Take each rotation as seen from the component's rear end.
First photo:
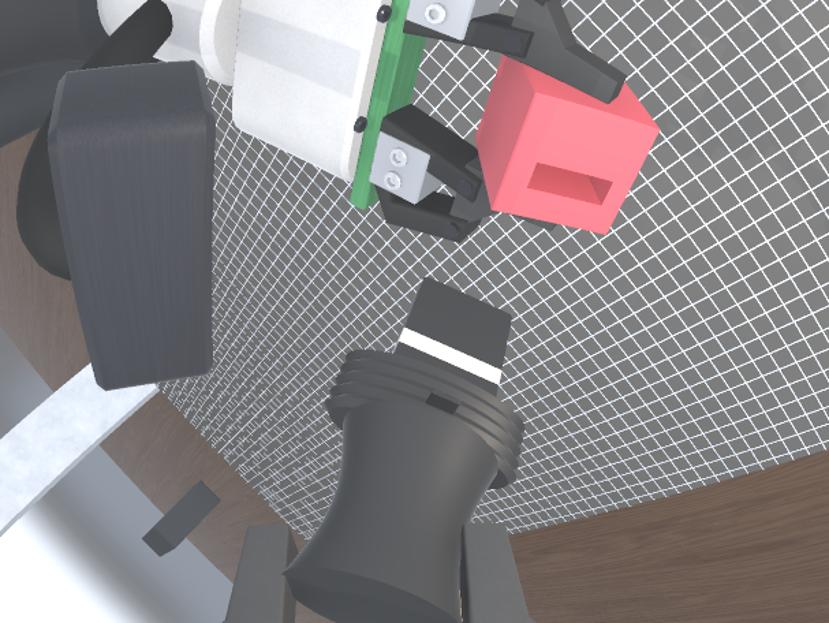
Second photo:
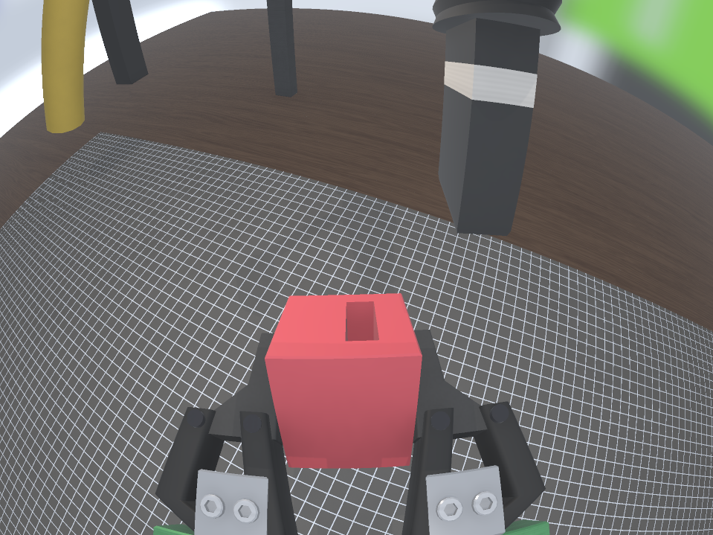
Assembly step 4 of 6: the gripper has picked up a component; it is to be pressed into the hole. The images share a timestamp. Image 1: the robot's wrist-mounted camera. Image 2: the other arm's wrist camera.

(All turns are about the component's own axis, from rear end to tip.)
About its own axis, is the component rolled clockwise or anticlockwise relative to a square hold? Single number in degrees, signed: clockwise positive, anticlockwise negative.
19
